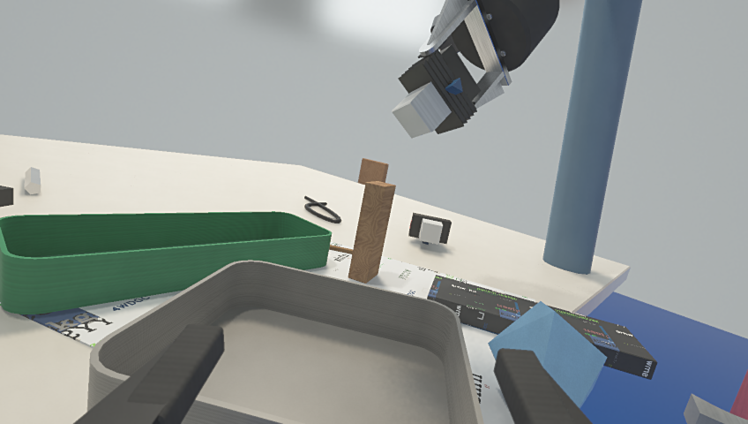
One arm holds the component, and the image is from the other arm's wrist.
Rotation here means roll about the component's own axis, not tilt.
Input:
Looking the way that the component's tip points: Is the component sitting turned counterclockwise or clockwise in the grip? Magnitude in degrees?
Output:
16° clockwise

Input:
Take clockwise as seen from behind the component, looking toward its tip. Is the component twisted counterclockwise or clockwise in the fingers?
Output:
clockwise

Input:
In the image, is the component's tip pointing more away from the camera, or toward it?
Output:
toward

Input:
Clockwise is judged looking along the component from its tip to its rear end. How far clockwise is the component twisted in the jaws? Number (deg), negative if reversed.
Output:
-16
